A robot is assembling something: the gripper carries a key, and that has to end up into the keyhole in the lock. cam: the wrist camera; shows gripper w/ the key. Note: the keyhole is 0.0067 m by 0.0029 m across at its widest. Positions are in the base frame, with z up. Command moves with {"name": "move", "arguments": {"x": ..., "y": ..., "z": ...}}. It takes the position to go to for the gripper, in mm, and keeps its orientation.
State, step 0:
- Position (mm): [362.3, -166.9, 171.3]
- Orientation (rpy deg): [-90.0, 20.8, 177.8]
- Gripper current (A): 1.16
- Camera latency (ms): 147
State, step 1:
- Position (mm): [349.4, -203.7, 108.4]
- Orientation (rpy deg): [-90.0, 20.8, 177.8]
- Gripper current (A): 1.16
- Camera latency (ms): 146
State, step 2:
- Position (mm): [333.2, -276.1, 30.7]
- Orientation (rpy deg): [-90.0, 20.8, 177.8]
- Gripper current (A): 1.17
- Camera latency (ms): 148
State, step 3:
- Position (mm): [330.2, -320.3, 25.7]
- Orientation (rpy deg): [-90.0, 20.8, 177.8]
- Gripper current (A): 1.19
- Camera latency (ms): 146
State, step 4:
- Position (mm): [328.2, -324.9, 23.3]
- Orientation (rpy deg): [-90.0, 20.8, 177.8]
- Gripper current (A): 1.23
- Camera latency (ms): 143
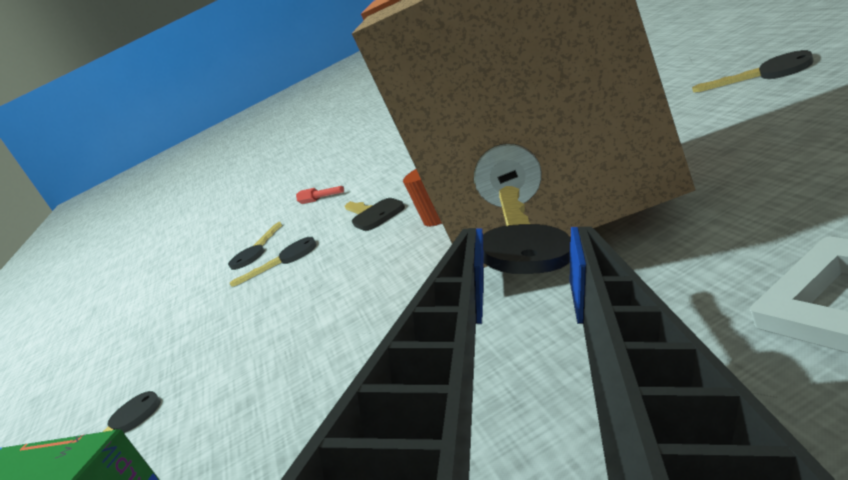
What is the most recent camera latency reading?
143 ms

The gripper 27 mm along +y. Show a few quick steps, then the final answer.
Now at [328.2, -324.9, 23.3]
Move by [0.0, 27.0, 0.0]
x: 328.2 + 0.0 = 328.2
y: -324.9 + 27.0 = -297.9
z: 23.3 + 0.0 = 23.3
=> {"name": "move", "arguments": {"x": 328.2, "y": -297.9, "z": 23.3}}
